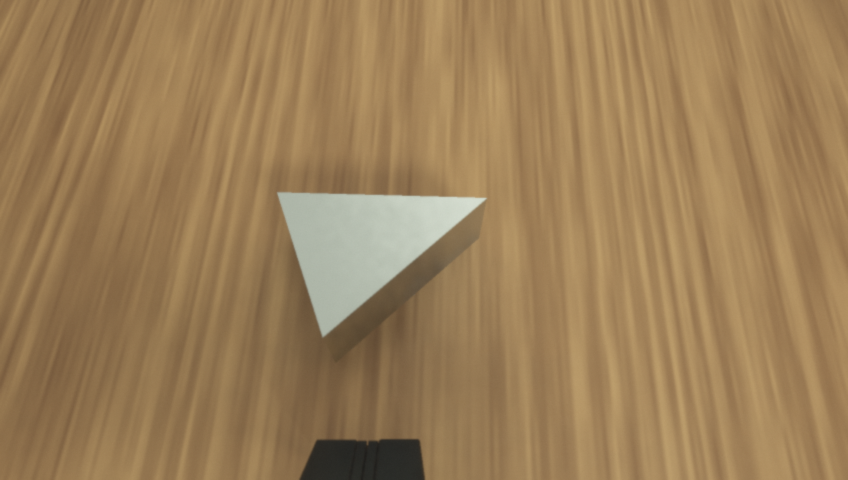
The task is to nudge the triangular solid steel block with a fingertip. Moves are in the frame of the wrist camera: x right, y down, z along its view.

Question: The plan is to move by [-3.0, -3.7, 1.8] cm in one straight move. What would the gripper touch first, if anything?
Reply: The triangular solid steel block
